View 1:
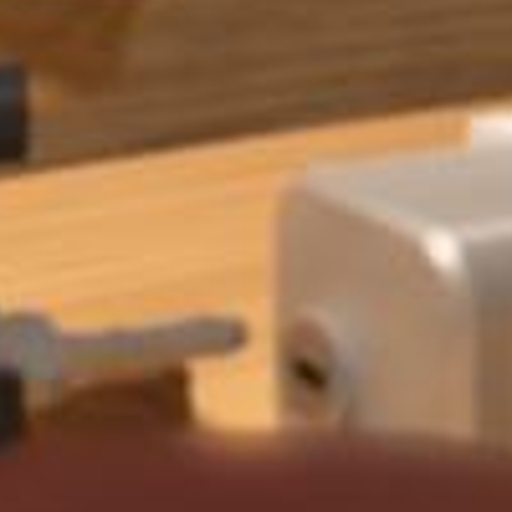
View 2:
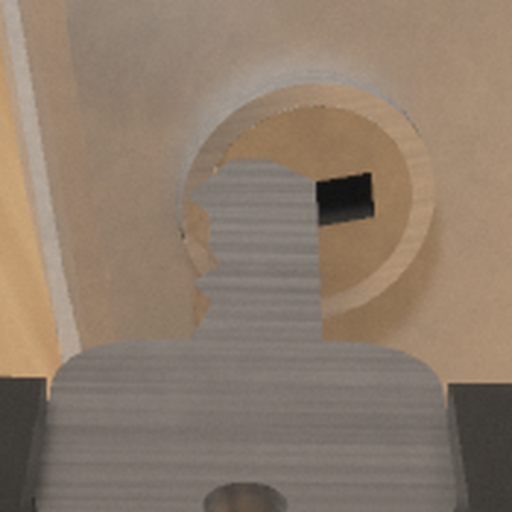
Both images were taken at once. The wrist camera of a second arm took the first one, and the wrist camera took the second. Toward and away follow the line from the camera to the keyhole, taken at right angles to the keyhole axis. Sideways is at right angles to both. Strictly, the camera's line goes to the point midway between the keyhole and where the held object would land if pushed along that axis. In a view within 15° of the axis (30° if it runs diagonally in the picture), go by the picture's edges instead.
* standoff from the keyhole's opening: 6.8 mm
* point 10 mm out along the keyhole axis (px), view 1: [240, 388]
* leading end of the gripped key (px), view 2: [249, 178]
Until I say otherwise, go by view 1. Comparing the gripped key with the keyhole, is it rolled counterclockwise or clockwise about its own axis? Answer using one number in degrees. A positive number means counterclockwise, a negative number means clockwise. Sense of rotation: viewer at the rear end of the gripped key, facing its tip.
-7
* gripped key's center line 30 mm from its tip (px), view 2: [246, 428]
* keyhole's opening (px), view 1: [309, 374]
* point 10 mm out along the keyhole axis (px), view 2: [339, 271]
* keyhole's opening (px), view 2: [308, 205]
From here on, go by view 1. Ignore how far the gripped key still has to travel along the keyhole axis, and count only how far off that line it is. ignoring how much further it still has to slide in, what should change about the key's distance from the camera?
make it closer
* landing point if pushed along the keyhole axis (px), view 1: [292, 322]
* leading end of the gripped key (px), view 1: [245, 331]
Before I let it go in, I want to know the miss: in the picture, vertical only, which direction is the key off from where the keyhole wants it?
Up
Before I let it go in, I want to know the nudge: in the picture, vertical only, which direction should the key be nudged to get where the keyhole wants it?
Down
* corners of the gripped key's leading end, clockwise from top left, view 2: [230, 159], [269, 159], [268, 198], [230, 197]
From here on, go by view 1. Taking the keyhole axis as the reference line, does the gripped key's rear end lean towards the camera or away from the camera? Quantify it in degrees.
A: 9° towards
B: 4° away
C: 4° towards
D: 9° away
D
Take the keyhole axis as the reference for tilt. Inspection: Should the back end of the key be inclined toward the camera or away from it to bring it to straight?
The back end should be inclined 9° toward the camera.
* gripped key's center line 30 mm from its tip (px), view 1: [15, 357]
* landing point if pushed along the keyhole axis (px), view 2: [232, 136]
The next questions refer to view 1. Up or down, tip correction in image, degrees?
Up 4°
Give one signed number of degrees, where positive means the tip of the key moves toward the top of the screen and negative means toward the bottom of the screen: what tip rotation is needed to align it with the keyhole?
4
